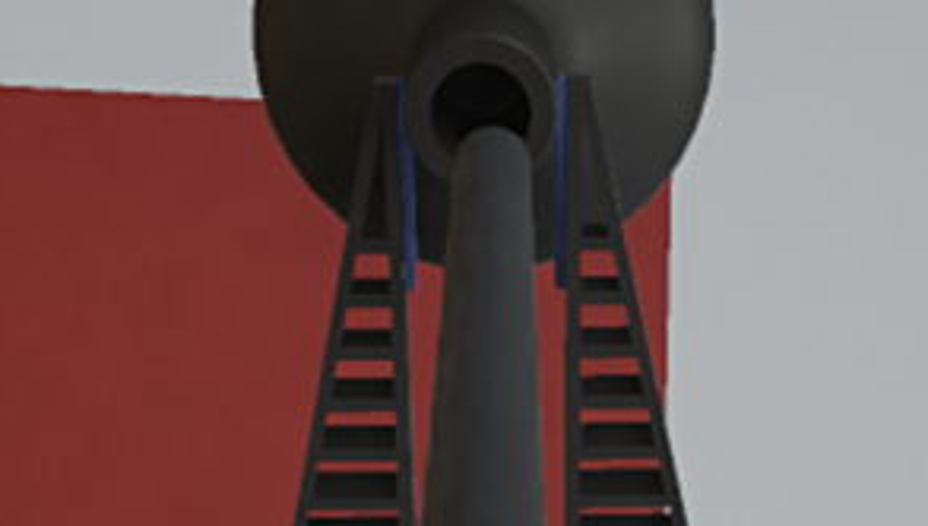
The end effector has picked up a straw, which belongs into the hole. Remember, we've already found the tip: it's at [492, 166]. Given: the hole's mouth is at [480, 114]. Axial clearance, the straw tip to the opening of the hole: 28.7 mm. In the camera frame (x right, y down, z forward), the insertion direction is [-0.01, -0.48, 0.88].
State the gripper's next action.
Move the straw 1.7 mm left. Then slide it straight in.
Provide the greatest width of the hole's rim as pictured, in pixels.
105
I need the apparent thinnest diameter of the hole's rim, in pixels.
102
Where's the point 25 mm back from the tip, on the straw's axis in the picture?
[490, 222]
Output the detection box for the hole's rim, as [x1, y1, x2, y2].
[429, 62, 531, 165]
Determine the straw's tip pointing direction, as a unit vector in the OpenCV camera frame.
[-0.01, -0.47, 0.88]
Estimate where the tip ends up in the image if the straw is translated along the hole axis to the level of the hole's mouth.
[493, 112]
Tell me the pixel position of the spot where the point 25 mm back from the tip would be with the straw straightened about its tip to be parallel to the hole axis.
[491, 222]
